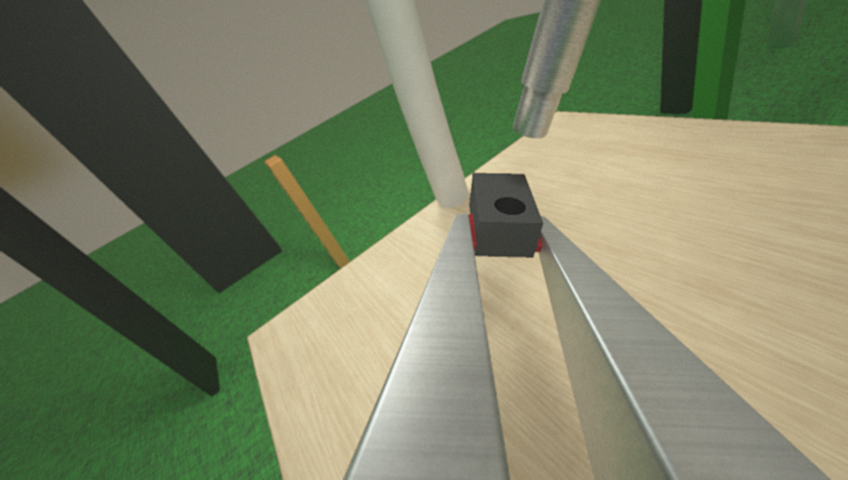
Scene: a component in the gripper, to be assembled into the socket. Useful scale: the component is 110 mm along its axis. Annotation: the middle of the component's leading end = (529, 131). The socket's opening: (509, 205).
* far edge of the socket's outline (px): (511, 197)
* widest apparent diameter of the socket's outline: 32 px
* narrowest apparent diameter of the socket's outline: 18 px
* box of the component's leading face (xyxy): [513, 123, 546, 138]
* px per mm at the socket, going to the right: 2.8
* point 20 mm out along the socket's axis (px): (519, 155)
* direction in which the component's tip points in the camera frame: [-0.10, 0.75, 0.66]
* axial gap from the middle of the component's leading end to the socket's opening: 2.8 cm
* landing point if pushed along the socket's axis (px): (514, 203)
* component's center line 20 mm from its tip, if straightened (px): (544, 61)

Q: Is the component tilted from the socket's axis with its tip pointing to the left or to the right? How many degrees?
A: 5.9 degrees left

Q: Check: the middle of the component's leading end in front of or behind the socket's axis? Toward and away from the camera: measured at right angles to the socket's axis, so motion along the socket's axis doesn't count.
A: behind
